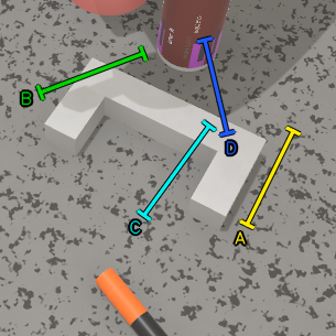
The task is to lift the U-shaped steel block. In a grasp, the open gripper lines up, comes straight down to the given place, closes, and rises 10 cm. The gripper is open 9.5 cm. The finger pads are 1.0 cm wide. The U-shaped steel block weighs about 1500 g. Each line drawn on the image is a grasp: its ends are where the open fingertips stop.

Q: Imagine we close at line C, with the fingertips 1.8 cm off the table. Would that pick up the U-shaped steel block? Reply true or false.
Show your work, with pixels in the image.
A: Open fingertips: (144, 215) and (209, 125)
Way in: a finger hits the U-shaped steel block at (206, 116).
Answer: false
